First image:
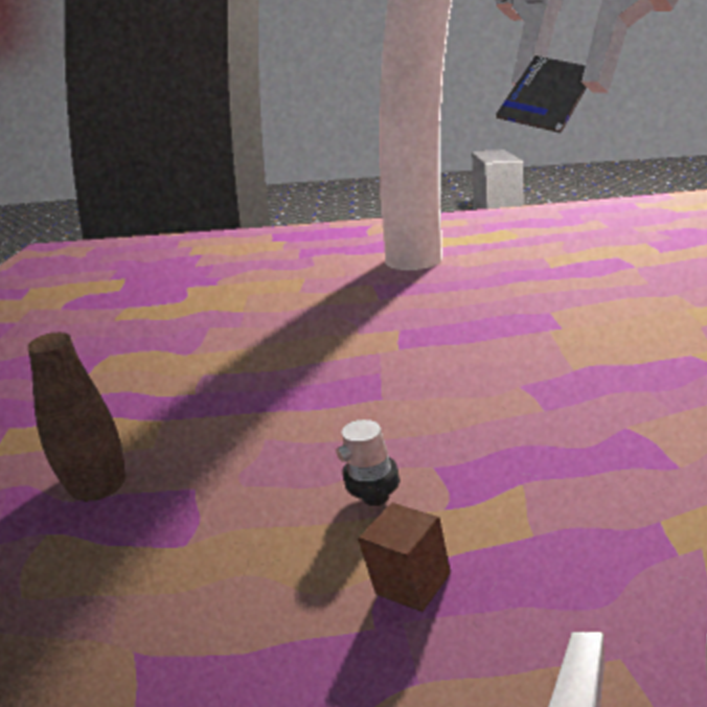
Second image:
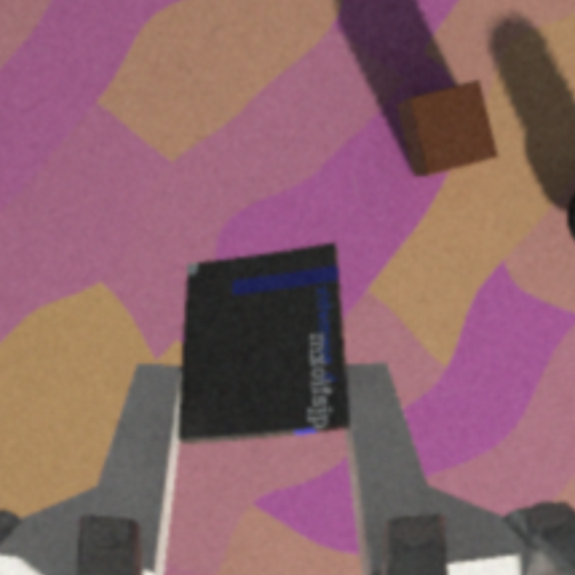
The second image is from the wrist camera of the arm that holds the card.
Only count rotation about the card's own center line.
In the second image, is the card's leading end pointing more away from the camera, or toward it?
Away
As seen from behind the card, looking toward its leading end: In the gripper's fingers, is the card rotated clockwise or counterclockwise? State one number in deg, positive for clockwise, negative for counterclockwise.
-15
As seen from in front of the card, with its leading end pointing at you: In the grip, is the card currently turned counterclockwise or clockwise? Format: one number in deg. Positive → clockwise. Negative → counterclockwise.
15
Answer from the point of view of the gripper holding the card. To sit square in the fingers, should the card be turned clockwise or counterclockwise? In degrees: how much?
15° clockwise
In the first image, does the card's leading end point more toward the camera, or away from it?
Toward
